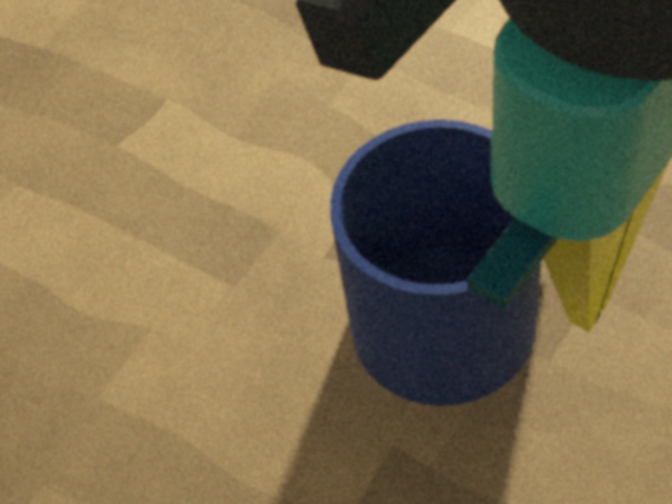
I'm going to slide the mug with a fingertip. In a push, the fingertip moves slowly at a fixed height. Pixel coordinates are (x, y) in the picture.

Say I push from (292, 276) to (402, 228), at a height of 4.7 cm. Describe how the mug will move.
It slides, and turns clockwise by about 30° (seen from above).
